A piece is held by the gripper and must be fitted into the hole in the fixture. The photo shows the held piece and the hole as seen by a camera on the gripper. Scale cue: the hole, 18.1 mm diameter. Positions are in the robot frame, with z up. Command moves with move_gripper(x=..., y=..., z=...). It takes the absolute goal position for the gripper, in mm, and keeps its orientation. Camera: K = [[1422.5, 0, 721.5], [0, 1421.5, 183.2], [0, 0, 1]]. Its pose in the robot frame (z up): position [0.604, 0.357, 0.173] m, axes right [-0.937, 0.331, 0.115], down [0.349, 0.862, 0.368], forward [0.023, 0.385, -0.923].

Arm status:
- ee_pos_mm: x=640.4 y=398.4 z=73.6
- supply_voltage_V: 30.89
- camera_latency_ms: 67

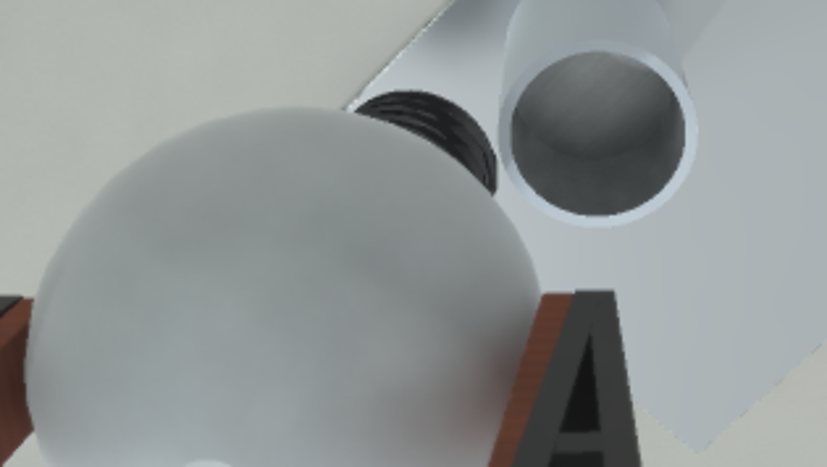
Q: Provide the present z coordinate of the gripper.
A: 73.6

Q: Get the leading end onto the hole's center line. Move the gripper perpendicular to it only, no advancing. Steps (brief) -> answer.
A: Now at x=640.4 y=398.4 z=73.6
Move by x=-17.9 y=4.6 z=0.0
x: 640.4 - 17.9 = 622.5
y: 398.4 + 4.6 = 403.0
z: 73.6 + 0.0 = 73.6
So: move_gripper(x=622.5, y=403.0, z=73.6)
